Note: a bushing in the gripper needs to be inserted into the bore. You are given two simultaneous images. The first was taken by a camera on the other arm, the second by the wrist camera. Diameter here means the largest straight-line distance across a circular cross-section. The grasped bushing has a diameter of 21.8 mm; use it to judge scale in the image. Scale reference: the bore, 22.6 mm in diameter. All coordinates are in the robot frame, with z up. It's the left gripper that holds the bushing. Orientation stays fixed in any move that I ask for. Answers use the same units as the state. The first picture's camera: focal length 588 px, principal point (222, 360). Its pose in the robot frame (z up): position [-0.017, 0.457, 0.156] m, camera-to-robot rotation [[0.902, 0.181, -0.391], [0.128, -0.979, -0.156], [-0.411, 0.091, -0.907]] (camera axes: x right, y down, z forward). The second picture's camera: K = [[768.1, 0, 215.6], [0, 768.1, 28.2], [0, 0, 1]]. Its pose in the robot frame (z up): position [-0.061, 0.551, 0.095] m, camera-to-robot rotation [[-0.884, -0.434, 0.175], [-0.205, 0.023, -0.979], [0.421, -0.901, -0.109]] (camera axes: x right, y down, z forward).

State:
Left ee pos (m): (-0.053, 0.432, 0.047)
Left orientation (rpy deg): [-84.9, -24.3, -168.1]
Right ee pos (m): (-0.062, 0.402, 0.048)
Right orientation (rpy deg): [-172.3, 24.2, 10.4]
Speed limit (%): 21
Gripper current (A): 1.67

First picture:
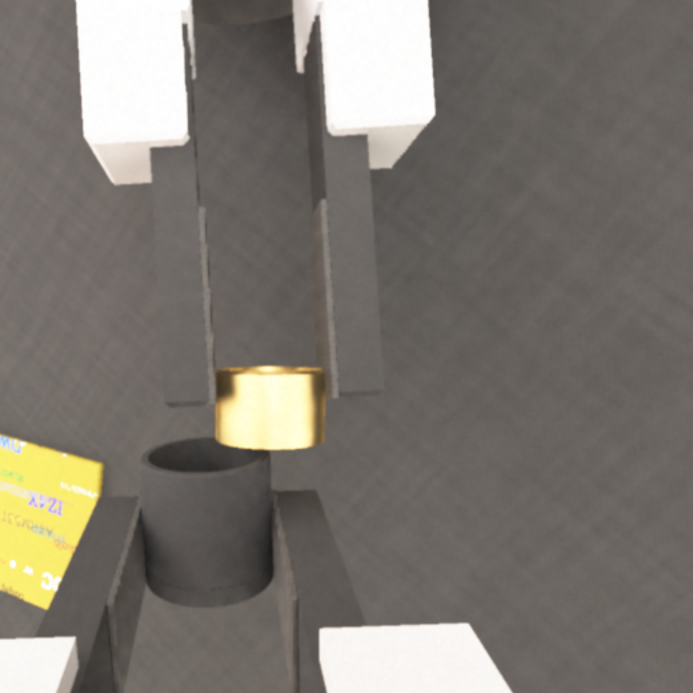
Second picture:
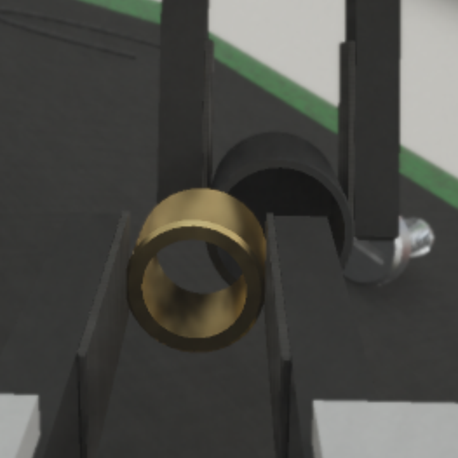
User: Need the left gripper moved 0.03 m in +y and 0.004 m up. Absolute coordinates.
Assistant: (-0.053, 0.462, 0.051)
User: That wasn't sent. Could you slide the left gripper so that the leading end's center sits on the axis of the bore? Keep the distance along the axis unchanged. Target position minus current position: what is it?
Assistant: (-0.011, -0.002, 0.008)
